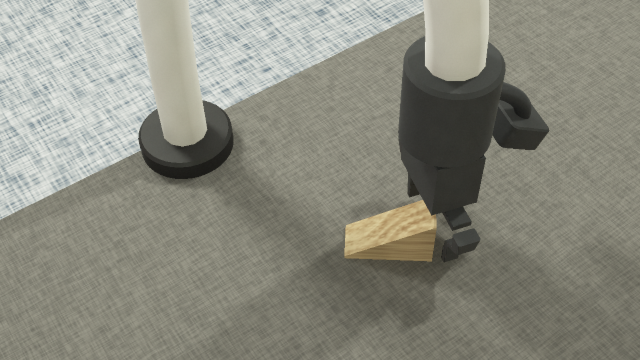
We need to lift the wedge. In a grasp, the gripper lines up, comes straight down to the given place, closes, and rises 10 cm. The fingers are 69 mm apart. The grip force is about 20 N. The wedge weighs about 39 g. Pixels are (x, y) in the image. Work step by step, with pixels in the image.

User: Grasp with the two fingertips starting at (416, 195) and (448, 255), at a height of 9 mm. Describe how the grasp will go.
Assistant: Way in: clear.
The fingers overlap it by 39 mm from their tips.
They meet a corner or a slope.
That's too steep for friction to hold.
Answer: It slips out as the fingers close.
